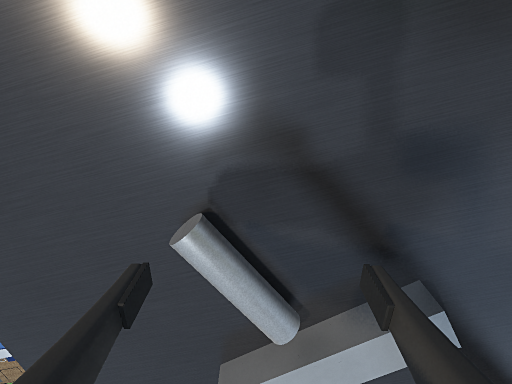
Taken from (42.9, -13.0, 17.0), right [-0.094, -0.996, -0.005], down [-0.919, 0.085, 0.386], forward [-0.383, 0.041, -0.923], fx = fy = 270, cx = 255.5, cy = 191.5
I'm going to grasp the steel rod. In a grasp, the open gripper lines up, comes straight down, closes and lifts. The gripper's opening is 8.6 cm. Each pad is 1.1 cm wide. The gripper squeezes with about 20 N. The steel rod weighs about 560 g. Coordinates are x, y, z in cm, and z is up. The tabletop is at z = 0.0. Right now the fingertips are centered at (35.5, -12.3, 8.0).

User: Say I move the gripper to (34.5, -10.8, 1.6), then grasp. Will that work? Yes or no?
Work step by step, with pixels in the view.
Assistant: Open fingertips: (167, 221) and (301, 222)
Their height above the table: 1.6 cm
Way in: clear.
The fingers overlap it by 1.2 cm from their tips.
They meet a corner or a slope.
That's too steep for friction to hold.
Answer: No

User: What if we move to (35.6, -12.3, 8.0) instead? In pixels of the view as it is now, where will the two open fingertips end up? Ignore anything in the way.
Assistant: (150, 270) and (360, 272)

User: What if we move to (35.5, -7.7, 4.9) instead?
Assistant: (87, 240) and (251, 241)

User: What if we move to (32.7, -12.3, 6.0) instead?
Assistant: (178, 291) and (344, 292)

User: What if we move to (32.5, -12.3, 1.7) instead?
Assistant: (196, 246) and (325, 247)
